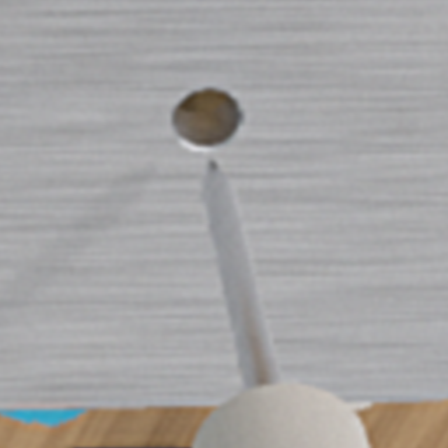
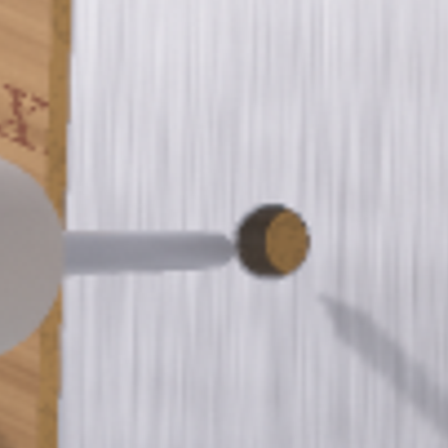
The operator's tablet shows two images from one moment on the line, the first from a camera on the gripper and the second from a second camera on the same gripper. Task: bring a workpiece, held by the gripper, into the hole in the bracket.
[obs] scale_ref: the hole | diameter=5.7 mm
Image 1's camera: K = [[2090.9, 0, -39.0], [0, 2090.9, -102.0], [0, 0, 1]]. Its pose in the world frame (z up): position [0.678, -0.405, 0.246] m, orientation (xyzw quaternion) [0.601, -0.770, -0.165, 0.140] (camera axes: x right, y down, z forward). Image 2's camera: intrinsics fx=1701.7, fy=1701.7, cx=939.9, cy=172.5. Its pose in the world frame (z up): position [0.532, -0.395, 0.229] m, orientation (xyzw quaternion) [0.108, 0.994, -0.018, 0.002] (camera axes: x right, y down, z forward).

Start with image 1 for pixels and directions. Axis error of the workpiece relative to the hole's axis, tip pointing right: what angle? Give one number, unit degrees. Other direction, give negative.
0.1
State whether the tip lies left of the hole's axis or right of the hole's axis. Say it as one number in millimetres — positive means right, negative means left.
-0.5
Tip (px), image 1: (210,160)
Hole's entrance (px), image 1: (207,120)
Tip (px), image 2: (237,249)
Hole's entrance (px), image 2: (270,242)
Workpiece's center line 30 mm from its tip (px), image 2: (17,255)
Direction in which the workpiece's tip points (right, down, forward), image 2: [0.01, 0.04, 1.00]
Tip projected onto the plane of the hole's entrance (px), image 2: (271,249)
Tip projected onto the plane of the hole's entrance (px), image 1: (201,120)
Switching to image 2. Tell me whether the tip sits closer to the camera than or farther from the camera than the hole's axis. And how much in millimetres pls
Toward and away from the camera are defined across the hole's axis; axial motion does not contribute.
0.0 mm
